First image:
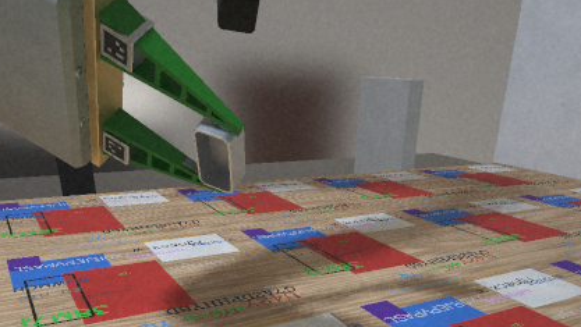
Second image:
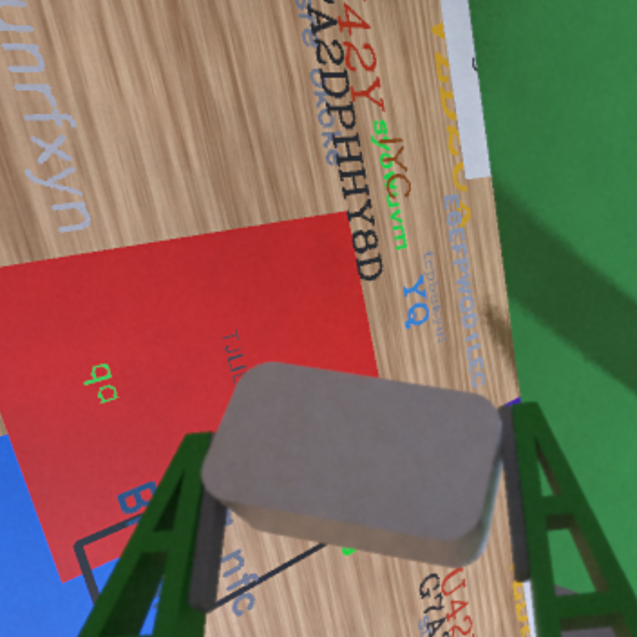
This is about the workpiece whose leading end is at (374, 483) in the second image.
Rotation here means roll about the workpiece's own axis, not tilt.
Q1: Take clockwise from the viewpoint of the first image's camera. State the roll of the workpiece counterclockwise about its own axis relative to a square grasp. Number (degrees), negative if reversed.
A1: 16

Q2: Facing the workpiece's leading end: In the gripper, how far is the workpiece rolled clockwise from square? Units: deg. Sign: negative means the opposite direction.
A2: -16

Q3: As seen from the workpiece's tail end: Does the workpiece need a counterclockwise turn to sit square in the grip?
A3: yes

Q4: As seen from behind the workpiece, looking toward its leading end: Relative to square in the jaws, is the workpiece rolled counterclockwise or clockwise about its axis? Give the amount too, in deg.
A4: clockwise, 16°
